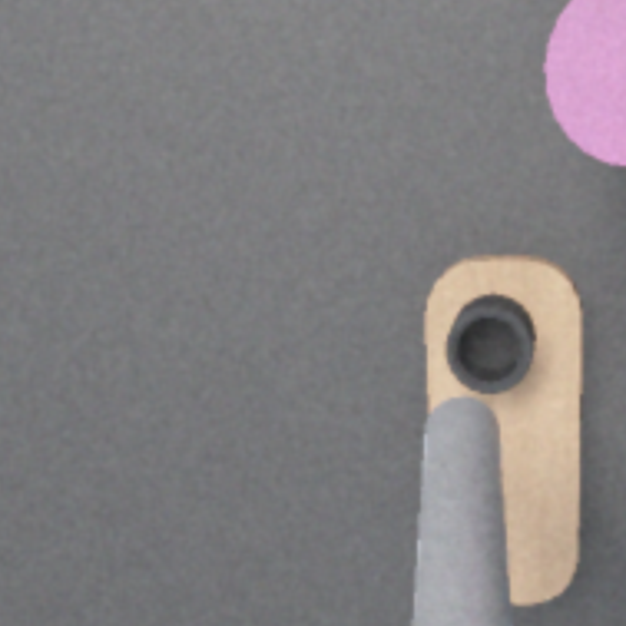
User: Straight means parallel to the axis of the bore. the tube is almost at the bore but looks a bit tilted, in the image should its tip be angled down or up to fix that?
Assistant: its tip should be angled down.
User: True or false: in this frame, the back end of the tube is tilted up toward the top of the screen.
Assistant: False
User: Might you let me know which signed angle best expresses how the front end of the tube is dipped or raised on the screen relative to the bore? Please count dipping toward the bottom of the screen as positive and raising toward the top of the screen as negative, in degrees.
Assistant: -5°
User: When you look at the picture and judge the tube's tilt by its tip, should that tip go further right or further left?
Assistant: The tip should go further right.
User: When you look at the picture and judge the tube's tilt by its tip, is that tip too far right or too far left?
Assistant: The tip is too far left.
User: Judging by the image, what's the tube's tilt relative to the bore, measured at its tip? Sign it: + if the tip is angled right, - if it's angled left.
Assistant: -5°
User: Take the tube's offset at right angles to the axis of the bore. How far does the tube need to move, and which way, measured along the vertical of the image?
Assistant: 2 mm toward the top
